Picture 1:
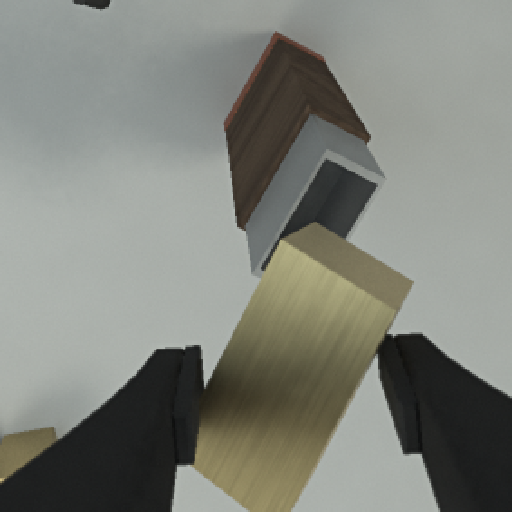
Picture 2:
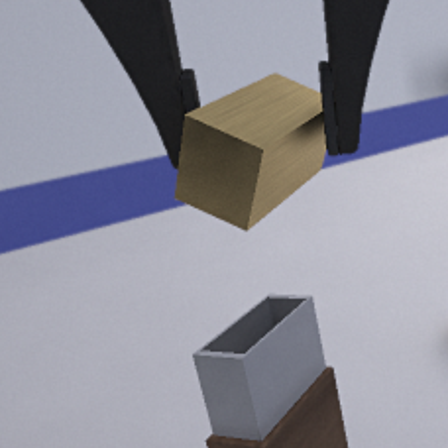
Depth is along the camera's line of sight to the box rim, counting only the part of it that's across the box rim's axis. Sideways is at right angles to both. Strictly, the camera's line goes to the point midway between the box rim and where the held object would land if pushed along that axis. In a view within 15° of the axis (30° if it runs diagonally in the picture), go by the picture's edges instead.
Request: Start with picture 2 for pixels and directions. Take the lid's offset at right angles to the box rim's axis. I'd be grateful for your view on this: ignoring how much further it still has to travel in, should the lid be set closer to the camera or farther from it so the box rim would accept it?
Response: closer
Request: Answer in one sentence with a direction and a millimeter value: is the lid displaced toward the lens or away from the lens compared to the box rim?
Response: It is displaced 2 mm away from the lens.
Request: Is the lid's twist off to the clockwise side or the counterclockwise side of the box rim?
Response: counterclockwise
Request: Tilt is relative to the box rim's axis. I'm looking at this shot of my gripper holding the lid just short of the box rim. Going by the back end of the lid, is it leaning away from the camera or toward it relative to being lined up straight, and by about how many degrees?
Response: Toward the camera, 22°
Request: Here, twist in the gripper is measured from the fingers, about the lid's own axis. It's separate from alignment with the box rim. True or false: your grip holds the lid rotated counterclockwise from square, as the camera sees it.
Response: False
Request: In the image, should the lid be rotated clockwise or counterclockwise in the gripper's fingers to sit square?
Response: counterclockwise
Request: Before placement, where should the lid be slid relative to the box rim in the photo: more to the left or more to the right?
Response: It should be slid more to the left.
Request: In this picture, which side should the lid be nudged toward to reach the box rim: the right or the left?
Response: It should be nudged toward the left.
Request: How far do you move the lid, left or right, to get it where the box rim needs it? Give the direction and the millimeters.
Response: 6 mm left
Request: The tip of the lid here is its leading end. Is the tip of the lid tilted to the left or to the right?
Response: The tip is tilted to the left.
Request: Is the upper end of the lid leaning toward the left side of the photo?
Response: No
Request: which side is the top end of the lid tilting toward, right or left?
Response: right
